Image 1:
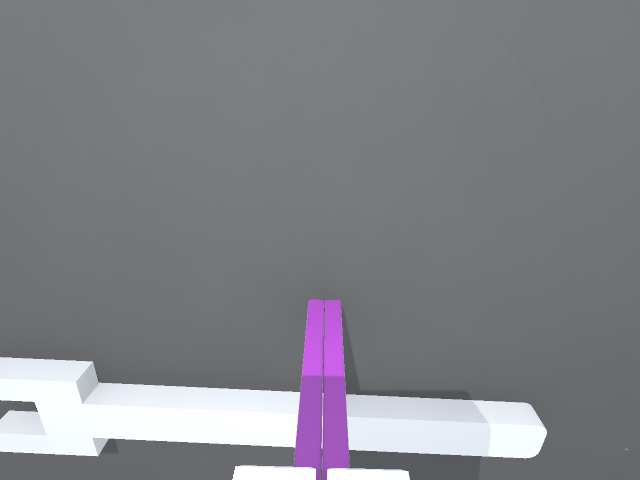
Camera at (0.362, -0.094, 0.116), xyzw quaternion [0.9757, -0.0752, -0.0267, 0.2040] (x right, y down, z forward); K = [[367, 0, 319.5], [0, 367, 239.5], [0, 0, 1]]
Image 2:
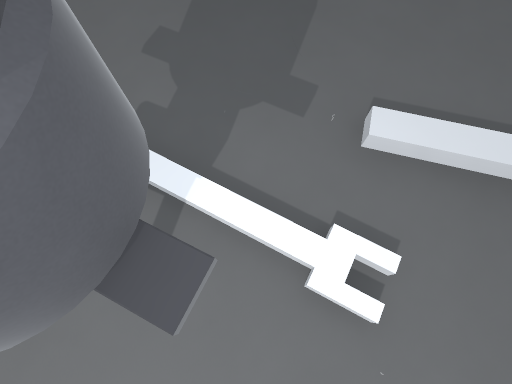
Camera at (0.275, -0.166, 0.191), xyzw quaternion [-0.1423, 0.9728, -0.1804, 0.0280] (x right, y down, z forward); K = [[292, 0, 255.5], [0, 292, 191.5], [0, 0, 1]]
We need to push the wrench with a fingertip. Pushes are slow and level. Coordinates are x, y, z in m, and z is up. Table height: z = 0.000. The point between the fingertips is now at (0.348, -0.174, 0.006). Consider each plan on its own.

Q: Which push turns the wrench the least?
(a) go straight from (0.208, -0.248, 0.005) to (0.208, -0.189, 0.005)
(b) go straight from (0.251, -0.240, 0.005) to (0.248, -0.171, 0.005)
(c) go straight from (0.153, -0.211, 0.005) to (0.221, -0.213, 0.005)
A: (c)
